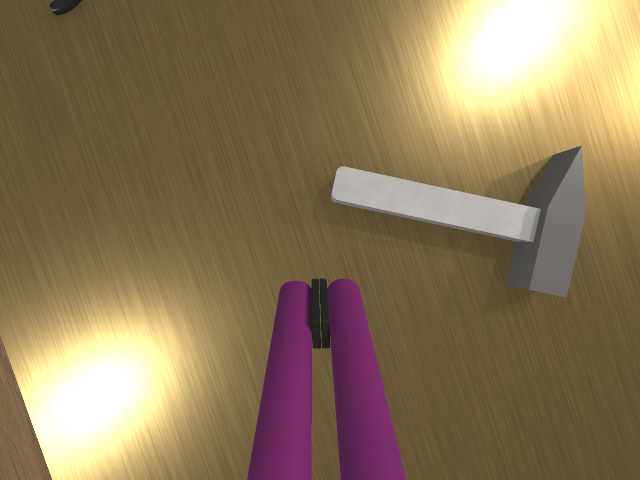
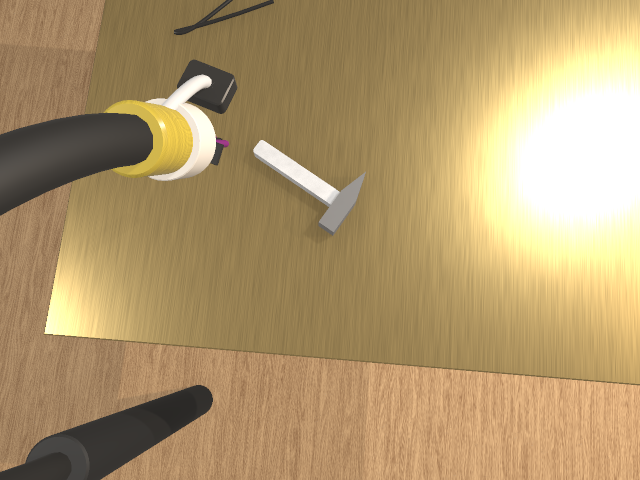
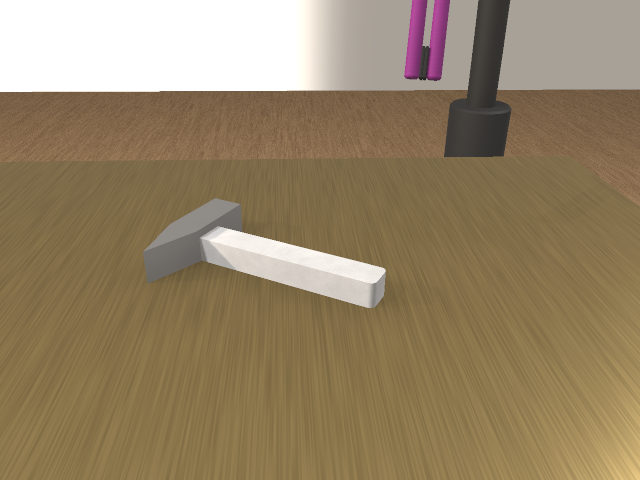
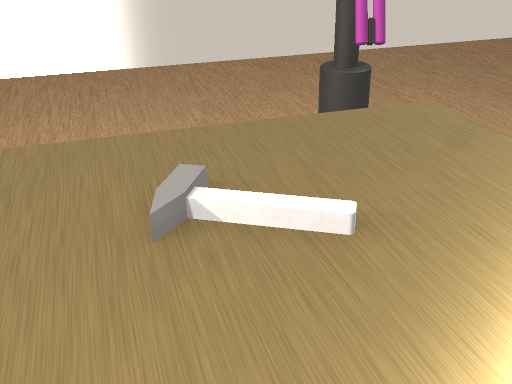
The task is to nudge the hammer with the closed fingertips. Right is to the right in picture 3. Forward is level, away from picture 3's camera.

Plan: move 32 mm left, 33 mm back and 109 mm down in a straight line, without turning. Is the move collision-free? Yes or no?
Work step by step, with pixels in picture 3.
Path of the gripper's tip: (422, 79) to (371, 243)
Height above the table: 148 mm to 38 mm
Nothing is in the way.
Answer: Yes
